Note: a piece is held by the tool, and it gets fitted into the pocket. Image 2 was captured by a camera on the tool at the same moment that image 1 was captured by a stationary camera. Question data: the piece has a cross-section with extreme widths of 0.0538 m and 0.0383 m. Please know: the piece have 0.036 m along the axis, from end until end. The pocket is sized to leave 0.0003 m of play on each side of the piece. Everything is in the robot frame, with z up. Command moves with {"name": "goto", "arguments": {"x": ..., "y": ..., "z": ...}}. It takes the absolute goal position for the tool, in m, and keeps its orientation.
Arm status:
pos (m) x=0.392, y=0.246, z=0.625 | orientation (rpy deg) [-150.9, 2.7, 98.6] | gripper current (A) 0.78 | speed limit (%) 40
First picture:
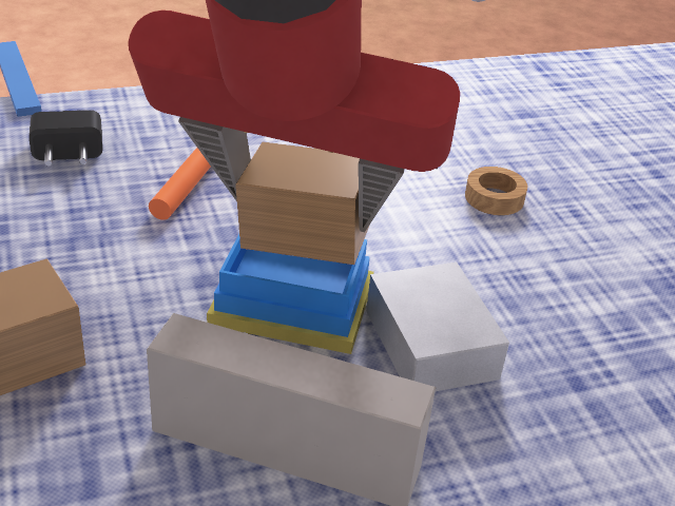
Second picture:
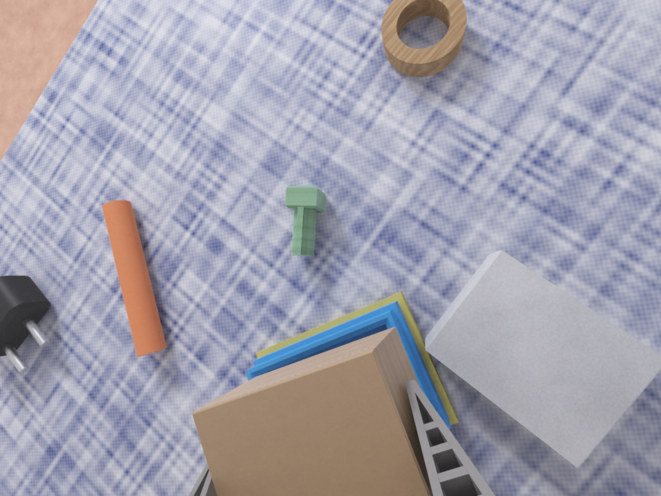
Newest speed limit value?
40%
